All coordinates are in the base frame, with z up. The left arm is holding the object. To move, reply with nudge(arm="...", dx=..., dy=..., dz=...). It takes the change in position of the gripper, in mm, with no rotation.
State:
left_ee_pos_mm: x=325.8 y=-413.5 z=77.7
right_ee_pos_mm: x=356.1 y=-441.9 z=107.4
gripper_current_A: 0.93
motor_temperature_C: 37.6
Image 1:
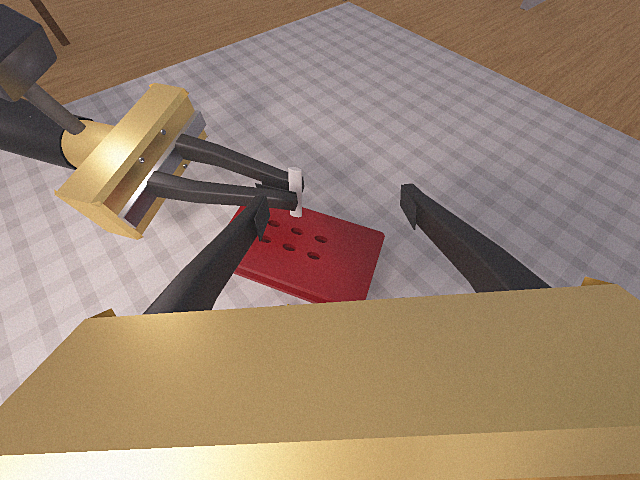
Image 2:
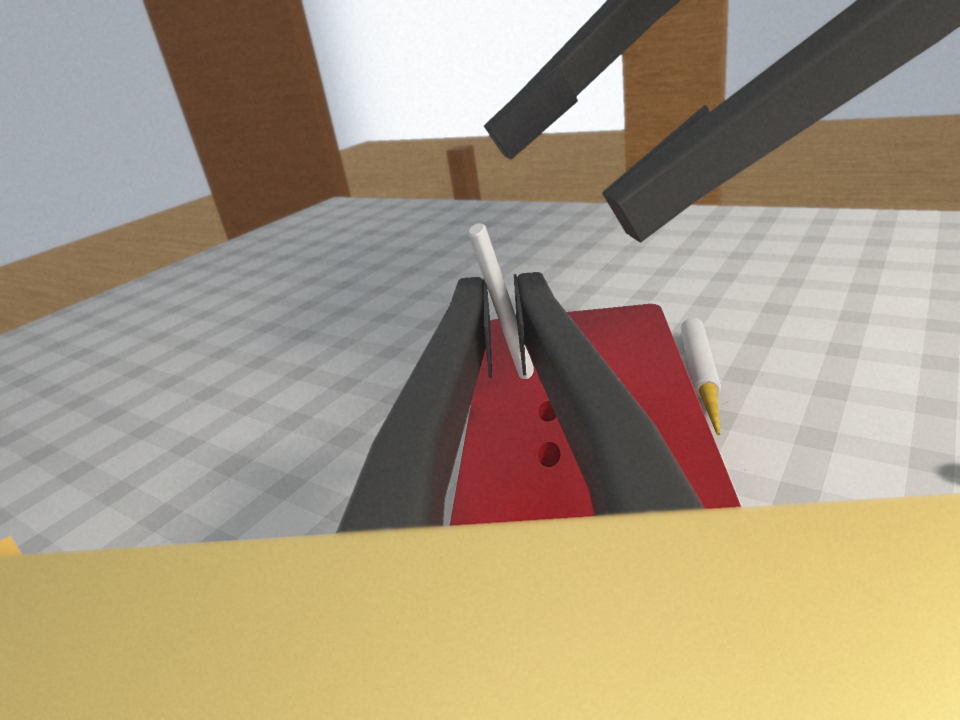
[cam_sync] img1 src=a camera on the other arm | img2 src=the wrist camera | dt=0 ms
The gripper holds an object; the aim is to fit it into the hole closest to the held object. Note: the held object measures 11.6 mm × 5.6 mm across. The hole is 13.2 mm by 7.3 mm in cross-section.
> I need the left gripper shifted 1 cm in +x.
nudge(arm="left", dx=10.0, dy=0.0, dz=0.0)
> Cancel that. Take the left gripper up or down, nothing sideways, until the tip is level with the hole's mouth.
nudge(arm="left", dx=0.0, dy=0.0, dz=-18.4)
